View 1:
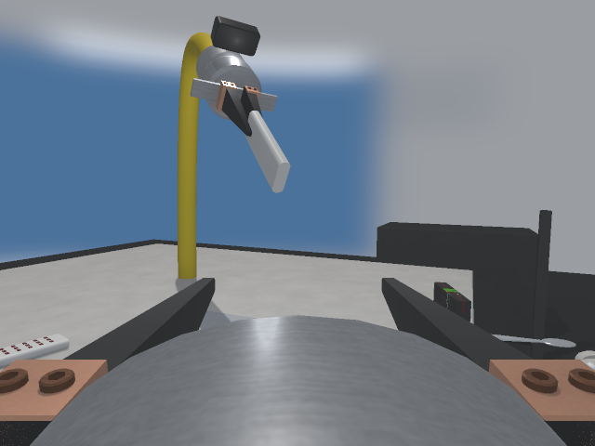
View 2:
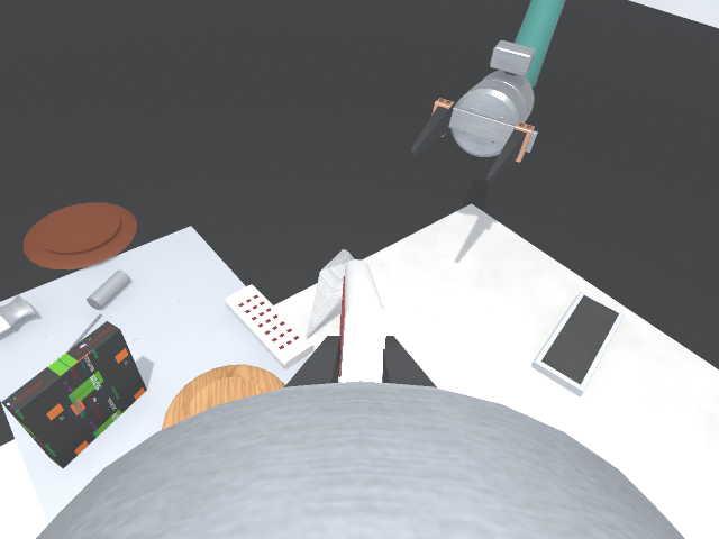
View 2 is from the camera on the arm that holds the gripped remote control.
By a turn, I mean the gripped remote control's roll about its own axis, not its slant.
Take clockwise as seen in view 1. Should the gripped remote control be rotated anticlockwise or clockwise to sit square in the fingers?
Clockwise

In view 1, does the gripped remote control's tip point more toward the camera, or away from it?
Toward

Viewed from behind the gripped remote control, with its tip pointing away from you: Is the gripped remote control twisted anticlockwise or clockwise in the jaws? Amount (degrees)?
4° clockwise

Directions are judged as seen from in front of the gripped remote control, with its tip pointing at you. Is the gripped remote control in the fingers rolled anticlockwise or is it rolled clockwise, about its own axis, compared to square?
Anticlockwise

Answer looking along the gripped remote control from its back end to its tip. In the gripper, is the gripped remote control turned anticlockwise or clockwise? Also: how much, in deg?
4° clockwise

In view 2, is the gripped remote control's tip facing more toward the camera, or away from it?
Away
